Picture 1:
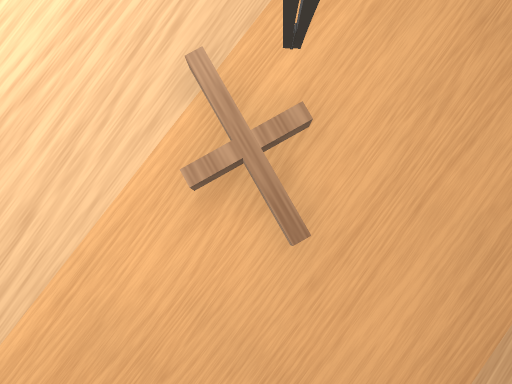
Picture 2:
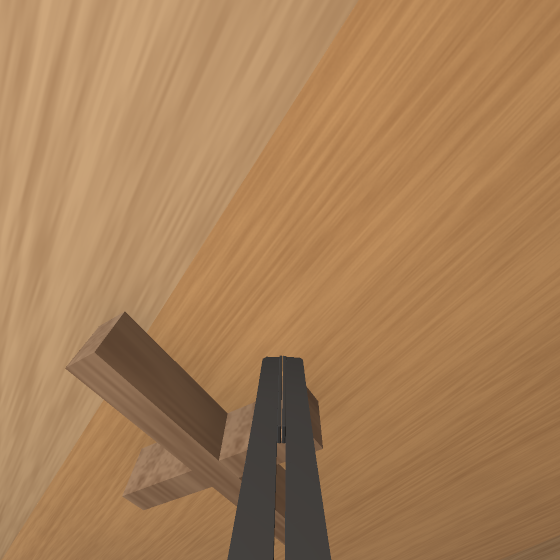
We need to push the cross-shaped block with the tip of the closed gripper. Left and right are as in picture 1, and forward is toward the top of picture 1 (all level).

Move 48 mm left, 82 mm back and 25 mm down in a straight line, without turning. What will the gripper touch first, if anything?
The cross-shaped block
